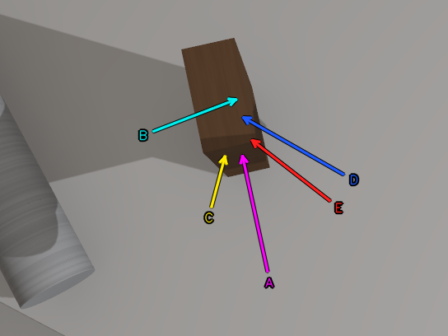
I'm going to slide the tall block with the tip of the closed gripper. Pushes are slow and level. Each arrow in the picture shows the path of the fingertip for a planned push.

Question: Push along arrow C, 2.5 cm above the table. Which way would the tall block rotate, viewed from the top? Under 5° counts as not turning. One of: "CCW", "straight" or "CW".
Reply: straight
